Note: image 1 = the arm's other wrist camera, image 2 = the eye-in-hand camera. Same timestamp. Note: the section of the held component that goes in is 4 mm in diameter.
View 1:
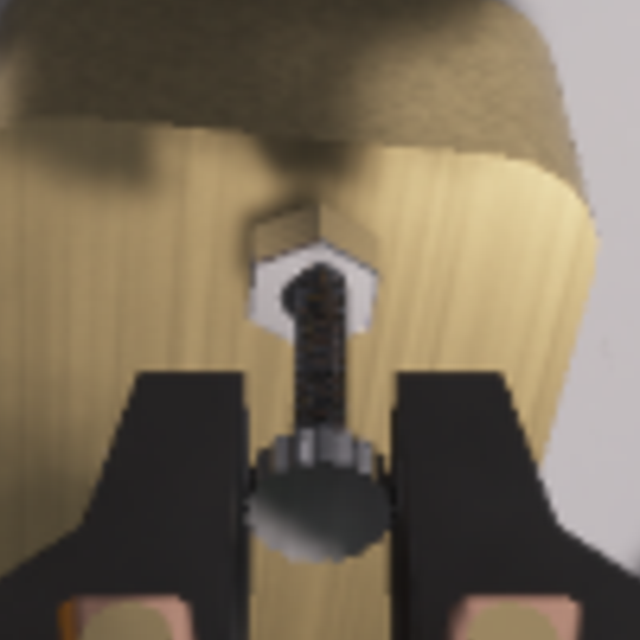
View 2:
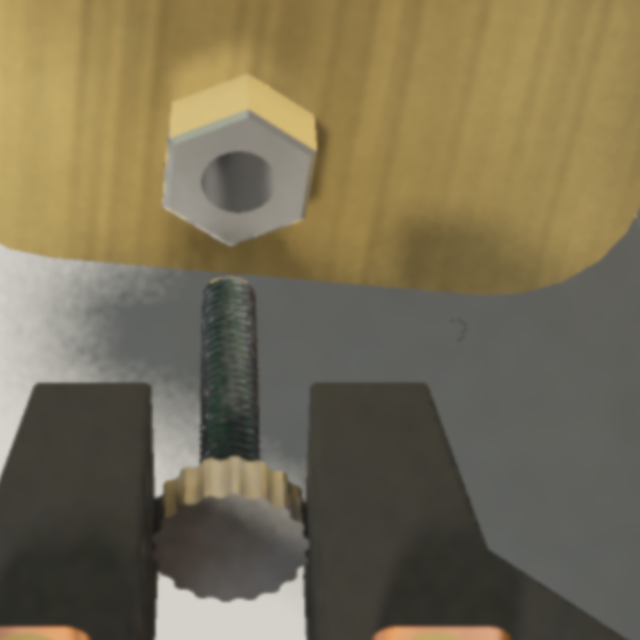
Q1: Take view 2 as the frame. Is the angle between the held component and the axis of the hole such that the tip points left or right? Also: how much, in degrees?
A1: 0°
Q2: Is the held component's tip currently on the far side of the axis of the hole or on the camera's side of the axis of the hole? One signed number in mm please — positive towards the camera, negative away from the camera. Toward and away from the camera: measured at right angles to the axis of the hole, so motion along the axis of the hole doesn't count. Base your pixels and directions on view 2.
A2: -6.2
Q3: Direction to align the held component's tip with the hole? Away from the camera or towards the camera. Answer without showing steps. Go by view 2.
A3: towards
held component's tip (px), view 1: [321, 281]
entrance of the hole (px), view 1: [312, 298]
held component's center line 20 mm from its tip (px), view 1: [320, 469]
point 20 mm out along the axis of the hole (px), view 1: [311, 476]
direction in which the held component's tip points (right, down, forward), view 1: [0.01, -0.58, 0.82]
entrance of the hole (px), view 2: [238, 182]
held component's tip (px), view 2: [228, 296]
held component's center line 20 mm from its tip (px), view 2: [230, 501]
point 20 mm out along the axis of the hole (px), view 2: [240, 366]
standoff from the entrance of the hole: 5.4 mm
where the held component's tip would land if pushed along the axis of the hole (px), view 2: [228, 250]
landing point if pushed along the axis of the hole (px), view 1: [321, 238]
